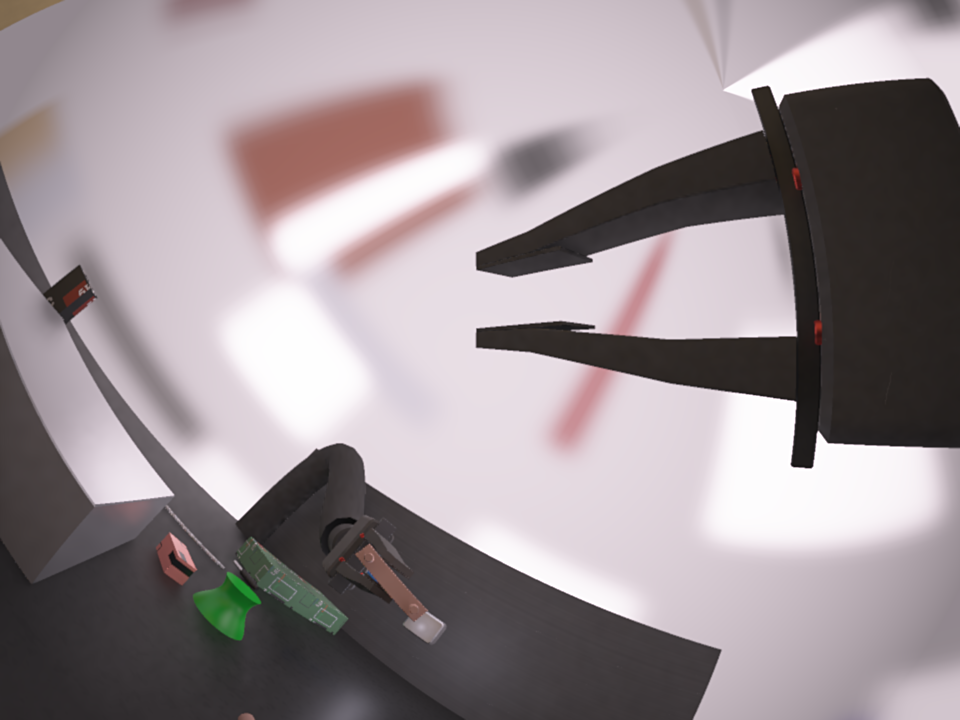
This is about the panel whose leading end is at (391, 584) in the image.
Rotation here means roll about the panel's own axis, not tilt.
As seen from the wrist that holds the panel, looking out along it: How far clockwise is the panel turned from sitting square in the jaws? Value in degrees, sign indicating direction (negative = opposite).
-13
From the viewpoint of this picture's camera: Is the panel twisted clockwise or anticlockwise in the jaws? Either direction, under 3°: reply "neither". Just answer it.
clockwise
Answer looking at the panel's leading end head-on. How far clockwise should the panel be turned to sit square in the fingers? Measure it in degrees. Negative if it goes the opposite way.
-13
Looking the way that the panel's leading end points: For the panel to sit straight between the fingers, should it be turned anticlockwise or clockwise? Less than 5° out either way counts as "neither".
clockwise
